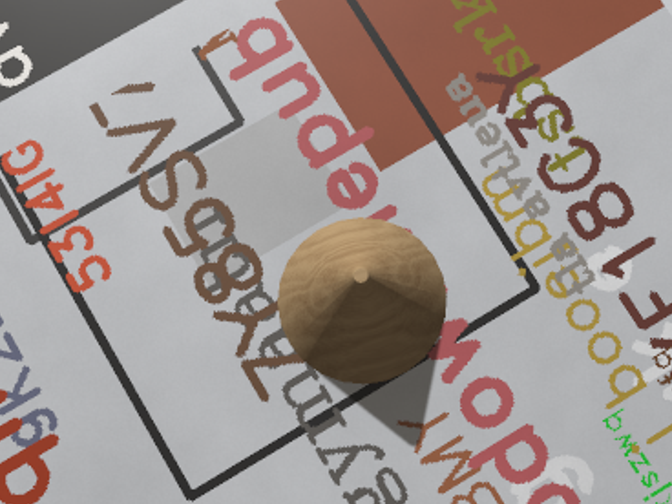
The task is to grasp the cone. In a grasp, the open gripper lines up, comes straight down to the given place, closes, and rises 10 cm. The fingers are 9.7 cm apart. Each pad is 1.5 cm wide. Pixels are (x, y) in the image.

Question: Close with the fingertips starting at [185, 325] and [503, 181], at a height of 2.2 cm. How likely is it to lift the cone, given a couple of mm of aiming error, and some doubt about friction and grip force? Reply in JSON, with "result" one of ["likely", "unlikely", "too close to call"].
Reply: {"result": "too close to call"}
